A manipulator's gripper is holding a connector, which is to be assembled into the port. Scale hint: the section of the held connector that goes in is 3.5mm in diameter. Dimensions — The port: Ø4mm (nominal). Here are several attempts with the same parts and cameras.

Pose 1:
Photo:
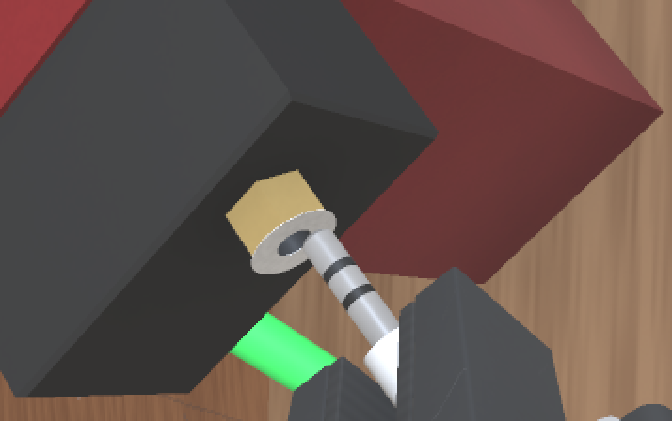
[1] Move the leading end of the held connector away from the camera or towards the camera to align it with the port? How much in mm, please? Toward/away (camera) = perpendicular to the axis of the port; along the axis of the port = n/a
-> away, 2 mm

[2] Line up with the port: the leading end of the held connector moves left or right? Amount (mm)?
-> left, 2 mm

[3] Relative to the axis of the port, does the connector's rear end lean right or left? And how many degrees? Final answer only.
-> right, 1°

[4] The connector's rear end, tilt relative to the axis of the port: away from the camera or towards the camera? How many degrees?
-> away, 2°
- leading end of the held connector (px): (314, 237)
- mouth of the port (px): (294, 242)

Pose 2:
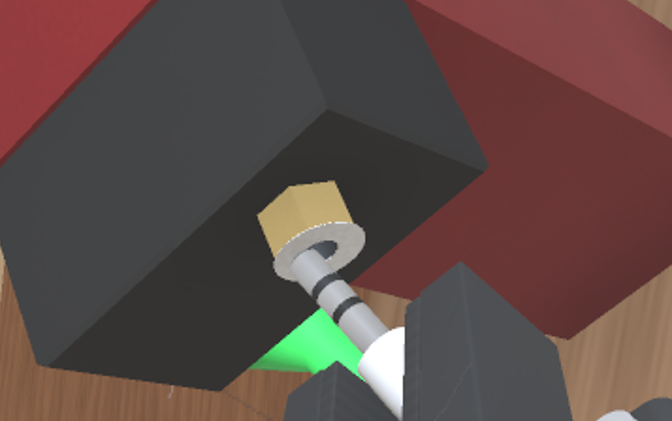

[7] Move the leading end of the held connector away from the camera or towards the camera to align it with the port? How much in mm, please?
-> away, 1 mm

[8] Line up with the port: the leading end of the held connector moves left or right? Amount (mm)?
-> right, 2 mm

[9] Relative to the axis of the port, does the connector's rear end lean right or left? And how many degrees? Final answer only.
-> right, 16°

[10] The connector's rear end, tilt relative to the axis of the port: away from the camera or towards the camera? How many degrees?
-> towards, 1°
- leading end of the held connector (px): (301, 259)
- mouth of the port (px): (319, 251)

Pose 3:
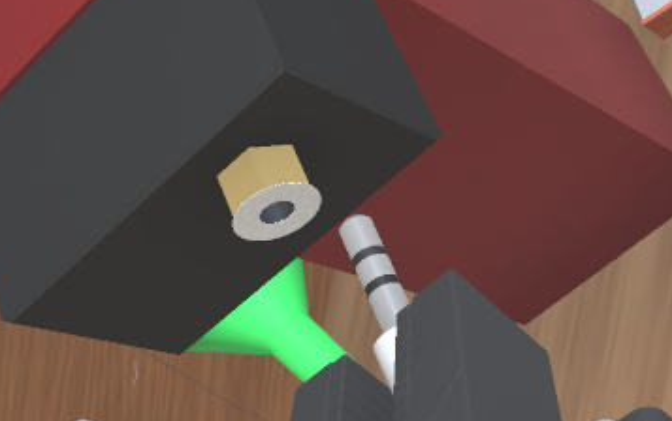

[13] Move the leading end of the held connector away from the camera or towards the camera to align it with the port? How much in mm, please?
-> away, 5 mm

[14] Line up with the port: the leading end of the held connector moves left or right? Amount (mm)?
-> left, 7 mm

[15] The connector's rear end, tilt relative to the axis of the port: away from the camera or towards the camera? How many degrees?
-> away, 1°
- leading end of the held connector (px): (353, 221)
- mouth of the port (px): (277, 212)

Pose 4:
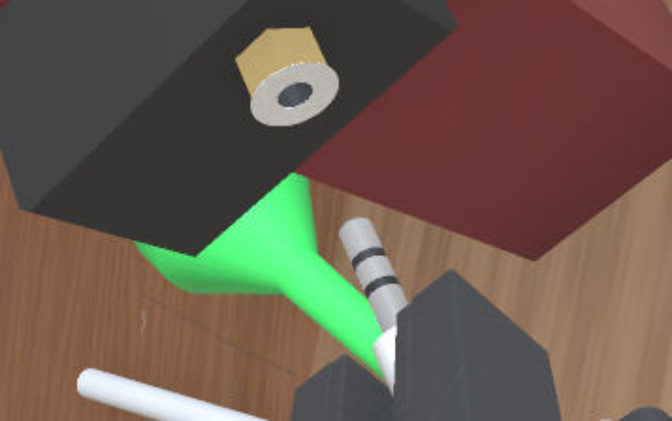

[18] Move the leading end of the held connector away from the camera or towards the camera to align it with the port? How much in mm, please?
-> 0 mm

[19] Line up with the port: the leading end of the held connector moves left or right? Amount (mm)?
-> 0 mm

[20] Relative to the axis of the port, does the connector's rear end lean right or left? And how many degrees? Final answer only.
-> 0°

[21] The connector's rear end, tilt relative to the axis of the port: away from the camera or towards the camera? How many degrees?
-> 0°
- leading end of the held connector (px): (353, 224)
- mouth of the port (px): (295, 94)

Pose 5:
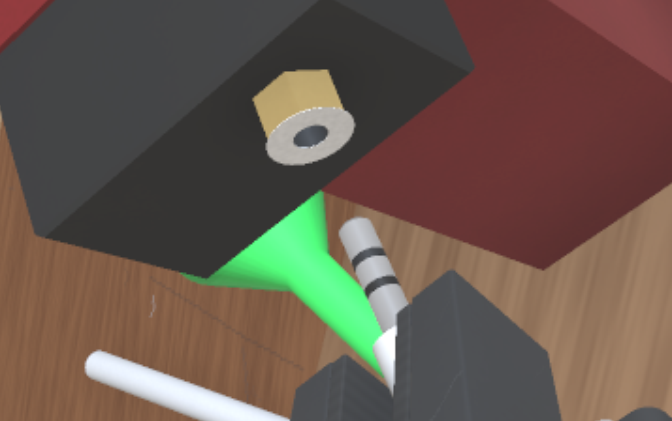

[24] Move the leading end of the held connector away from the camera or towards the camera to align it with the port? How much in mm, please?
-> away, 4 mm

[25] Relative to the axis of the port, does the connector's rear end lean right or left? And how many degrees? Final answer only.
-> right, 2°

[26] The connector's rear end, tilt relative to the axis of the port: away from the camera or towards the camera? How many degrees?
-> towards, 2°
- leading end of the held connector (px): (353, 224)
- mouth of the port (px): (310, 136)

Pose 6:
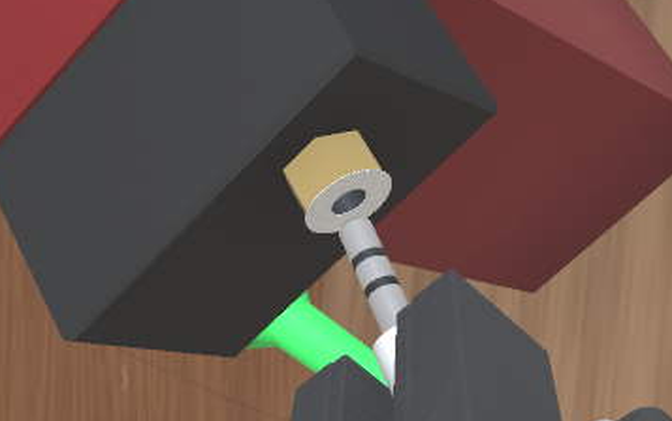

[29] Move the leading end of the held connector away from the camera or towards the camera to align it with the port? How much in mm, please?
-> away, 1 mm

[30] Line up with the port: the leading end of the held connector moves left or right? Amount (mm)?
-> right, 1 mm

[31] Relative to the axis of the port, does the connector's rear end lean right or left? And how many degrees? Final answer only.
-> left, 6°

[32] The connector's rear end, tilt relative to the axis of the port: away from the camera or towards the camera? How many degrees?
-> towards, 3°
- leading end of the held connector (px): (353, 224)
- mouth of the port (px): (348, 201)
